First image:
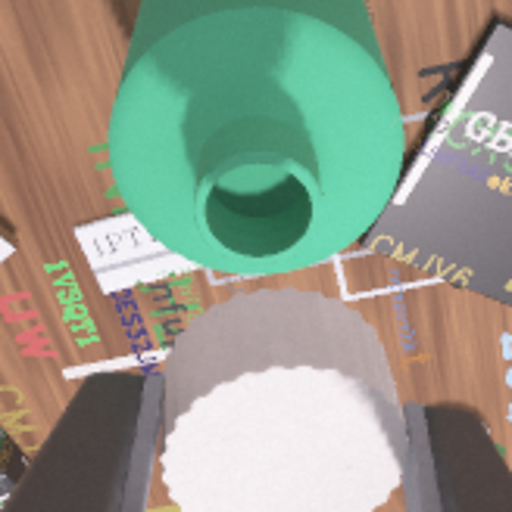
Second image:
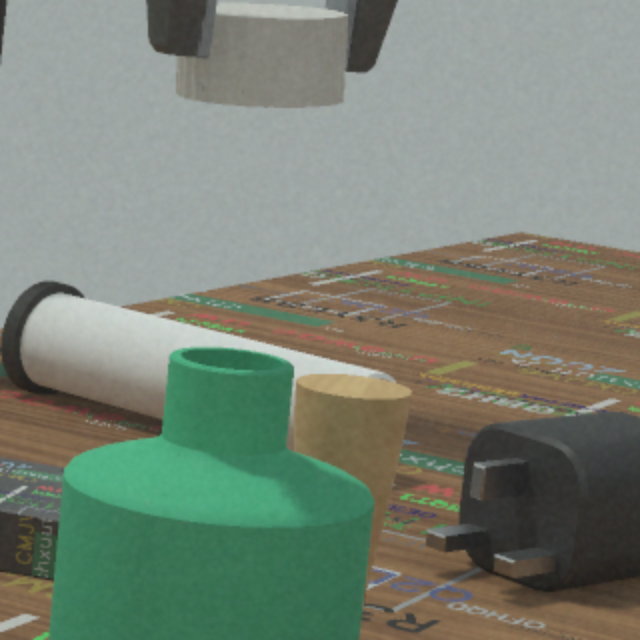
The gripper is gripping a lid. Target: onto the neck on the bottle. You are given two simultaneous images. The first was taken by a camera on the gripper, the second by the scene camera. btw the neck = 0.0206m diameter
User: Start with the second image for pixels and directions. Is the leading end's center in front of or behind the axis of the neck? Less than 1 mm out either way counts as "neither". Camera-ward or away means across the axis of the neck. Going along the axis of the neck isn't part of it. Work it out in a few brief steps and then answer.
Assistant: The second image: leading end at (259, 97), neck at (232, 359)
The first image: leading end at (275, 379), neck at (258, 211)
Let g be the gap along the axis, d the offset away from the second image's camera, and s the offset to the right in the second image
s ≈ 0.2 mm
In the second image it looks 42.3 mm out along the axis: 0.98 g + 0.19 d = 42.3
In the first image it looks 1.4 mm across the axis (right is positive): -0.76 d - 0.65 s = 1.4
Solving: g = 43.6 mm, d = -2.0 mm
So: In front

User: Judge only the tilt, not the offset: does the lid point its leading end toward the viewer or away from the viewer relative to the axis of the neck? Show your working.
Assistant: If it were straight, the lid would be seen about 85° from end-on
It's seen about 83° from end-on
Its tail end leans 85 - 83 = 2° toward the viewer, so its leading end points away from the viewer
So: Away

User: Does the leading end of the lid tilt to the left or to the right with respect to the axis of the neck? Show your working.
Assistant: Leading end at (259, 97)
10 mm back along its center line: (262, 34)
If it were straight, that would be at (266, 34)
The difference has a component of 3.7 px to the left
At about 6.27 px/mm, that's 3.7 / 6.27 = 0.6 mm
Its tail end leans asin(0.6 / 10) = 3° that way, so its leading end points to the right
So: Right

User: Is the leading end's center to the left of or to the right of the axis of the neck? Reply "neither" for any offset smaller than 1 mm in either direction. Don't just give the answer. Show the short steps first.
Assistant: Leading end at (259, 97), neck at (232, 359)
Gap along the axis ≈ 43.4 mm
Pushed straight on, it lands at (233, 361)
Its miss has a component of 1.2 px to the right
Scale that way ≈ 6.12 px/mm
Offset = 1.2 / 6.12 = 0.2 mm
So: neither

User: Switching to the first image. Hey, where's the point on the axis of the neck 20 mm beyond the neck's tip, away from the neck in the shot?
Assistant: (260, 281)

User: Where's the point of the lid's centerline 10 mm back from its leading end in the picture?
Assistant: (283, 437)

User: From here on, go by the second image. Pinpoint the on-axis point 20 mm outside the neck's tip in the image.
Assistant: (244, 239)

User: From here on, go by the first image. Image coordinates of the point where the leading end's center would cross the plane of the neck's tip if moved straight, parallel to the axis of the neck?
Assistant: (267, 203)
